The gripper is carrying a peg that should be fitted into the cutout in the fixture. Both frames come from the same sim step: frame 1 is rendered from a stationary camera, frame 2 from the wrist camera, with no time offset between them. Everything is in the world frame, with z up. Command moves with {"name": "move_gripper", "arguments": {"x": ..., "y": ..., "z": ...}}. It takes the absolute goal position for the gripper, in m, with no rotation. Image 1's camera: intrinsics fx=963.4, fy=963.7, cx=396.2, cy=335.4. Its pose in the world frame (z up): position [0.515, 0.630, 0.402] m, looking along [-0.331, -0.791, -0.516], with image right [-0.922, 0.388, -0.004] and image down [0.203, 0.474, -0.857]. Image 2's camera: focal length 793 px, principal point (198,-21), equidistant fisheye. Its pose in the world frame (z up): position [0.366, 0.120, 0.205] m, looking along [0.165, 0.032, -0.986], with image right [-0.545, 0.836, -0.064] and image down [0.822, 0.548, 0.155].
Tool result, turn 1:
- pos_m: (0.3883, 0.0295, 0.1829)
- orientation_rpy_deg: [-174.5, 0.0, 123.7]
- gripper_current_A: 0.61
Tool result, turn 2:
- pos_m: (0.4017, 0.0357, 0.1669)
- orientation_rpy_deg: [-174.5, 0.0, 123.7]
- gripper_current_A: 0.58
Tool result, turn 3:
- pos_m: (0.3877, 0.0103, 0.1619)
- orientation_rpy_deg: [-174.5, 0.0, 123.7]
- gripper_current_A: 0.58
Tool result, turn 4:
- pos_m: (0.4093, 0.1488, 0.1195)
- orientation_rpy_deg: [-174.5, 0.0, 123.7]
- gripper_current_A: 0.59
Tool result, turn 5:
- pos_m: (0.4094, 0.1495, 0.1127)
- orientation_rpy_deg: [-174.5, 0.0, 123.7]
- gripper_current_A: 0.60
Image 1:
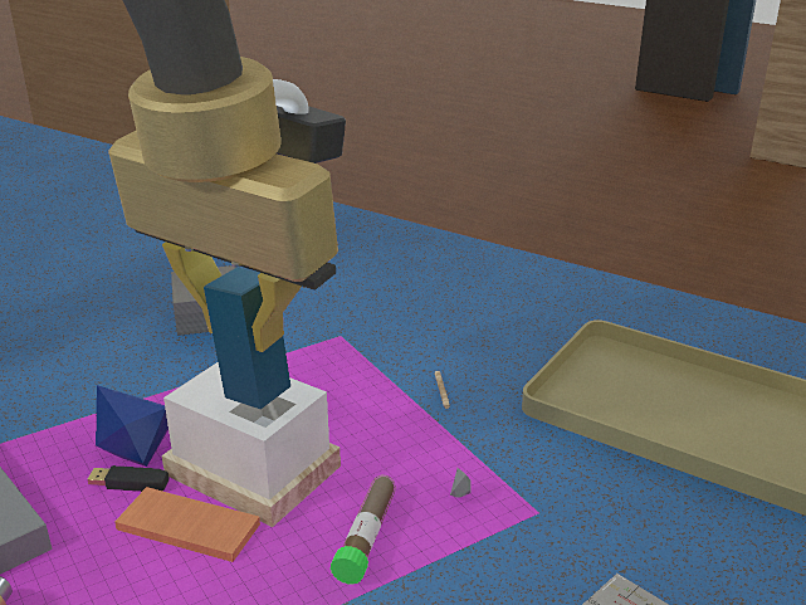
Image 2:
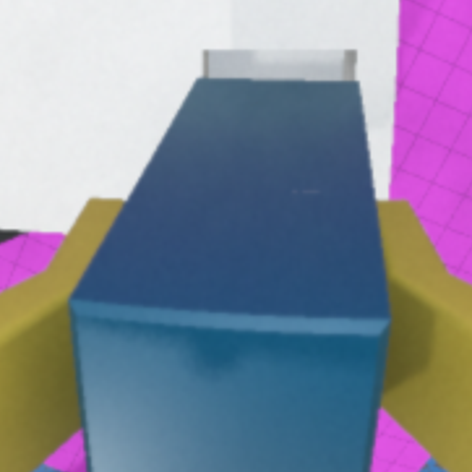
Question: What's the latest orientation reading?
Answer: [-174.5, 0.0, 123.7]
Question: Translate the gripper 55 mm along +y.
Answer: {"name": "move_gripper", "arguments": {"x": 0.4094, "y": 0.2045, "z": 0.1127}}
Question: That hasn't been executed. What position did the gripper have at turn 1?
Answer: (0.3883, 0.0295, 0.1829)
